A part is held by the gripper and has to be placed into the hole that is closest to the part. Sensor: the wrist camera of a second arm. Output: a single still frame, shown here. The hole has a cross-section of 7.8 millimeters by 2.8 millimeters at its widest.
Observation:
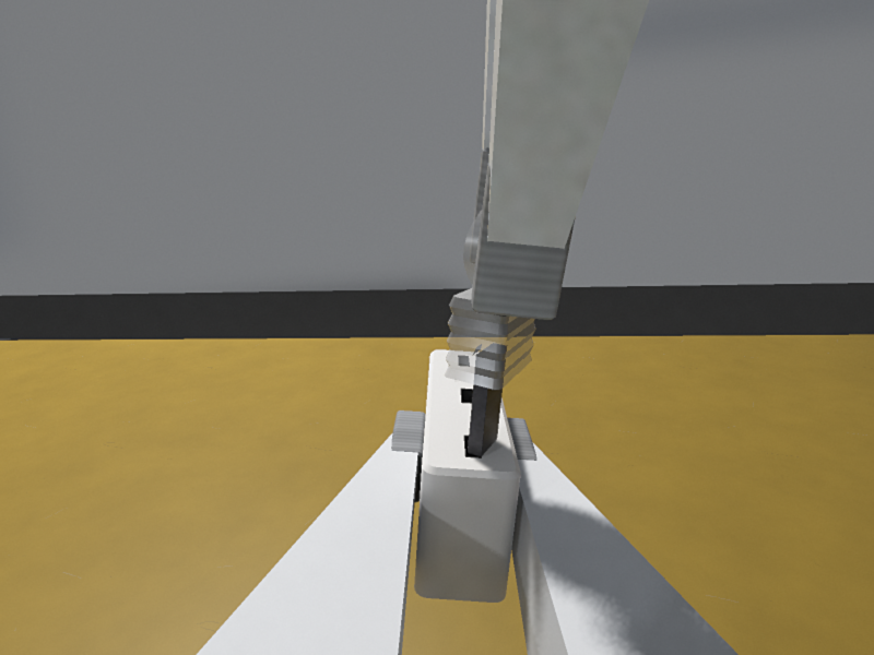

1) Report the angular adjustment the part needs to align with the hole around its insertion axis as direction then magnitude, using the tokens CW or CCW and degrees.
CCW 26
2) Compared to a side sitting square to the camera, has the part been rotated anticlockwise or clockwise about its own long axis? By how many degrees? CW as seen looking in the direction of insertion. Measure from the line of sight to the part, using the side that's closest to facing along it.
clockwise, 20°
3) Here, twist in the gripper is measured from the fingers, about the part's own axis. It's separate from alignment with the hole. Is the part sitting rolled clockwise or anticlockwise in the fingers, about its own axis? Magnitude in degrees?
clockwise, 25°
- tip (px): x=482, y=446
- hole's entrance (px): x=472, y=446
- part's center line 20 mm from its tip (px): x=493, y=336
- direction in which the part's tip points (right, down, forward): [-0.06, 0.96, 0.28]
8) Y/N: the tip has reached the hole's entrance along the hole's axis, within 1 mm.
yes
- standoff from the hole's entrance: 0.1 mm
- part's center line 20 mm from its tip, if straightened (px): x=493, y=336
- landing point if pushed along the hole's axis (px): x=482, y=446
